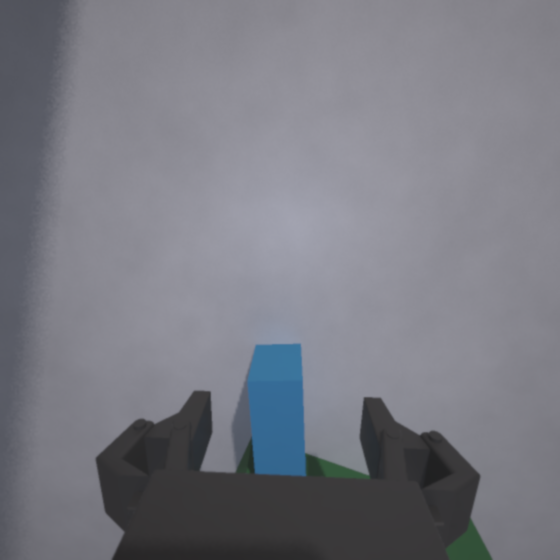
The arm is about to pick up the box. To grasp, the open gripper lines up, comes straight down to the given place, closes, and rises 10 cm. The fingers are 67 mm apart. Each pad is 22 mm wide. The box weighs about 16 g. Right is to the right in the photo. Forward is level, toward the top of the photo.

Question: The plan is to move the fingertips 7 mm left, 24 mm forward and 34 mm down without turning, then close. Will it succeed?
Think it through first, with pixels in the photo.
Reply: Open fingertips: (211, 330) and (337, 334)
Their height above the table: 19 mm
Way in: clear.
Between the pads: nothing. They close 5 mm to the side of it.
Answer: No
